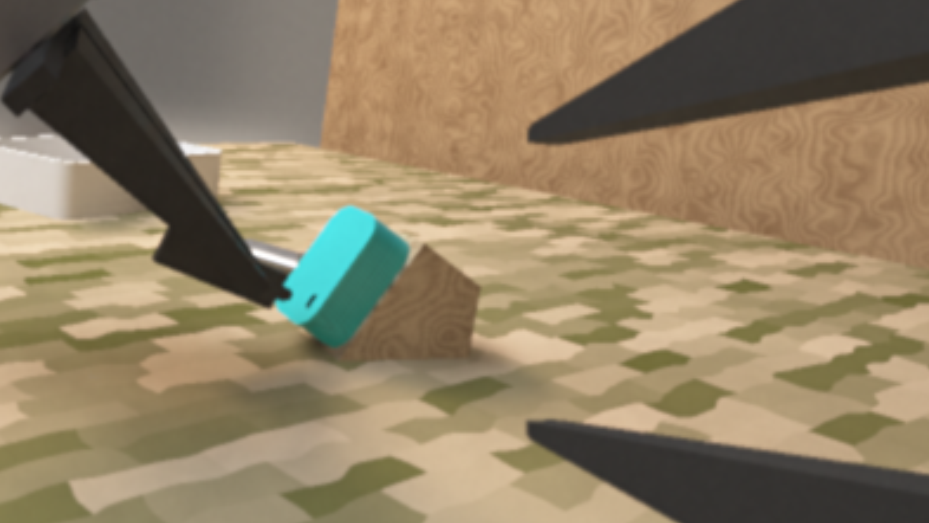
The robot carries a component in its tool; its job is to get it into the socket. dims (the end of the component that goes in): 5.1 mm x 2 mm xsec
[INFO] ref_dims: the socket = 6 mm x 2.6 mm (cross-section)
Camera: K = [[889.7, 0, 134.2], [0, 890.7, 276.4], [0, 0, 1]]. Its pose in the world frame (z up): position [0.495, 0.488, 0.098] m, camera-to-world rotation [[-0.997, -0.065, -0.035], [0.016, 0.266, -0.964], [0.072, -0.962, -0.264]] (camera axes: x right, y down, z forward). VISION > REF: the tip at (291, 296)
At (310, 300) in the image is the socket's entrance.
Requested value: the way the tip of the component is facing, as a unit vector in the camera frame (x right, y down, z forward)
[0.87, 0.35, 0.34]

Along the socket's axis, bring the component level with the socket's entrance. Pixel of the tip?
(305, 306)

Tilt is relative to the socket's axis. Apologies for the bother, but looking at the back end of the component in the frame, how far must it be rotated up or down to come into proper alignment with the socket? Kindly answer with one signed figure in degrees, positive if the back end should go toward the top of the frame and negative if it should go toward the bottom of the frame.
+10°

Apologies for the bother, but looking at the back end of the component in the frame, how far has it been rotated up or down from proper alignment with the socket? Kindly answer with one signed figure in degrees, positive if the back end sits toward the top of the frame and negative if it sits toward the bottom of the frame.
-10°

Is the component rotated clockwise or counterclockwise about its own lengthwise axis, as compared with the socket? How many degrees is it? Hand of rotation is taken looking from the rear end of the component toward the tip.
Unclear from this view: somewhere between 26° clockwise and 41° counterclockwise. A closer look or another angle would help.

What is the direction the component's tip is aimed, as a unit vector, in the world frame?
[-0.91, -0.22, -0.36]

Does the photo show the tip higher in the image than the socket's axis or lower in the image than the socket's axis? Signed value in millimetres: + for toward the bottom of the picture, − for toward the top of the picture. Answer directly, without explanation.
2.5

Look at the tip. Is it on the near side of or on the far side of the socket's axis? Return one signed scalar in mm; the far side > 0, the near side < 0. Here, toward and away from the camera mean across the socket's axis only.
0.5

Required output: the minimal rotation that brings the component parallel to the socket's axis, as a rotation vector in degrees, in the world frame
[3, -10, 0]

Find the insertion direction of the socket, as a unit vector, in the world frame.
[-0.83, -0.19, -0.52]

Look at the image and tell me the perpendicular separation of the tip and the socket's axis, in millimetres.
2.5 mm
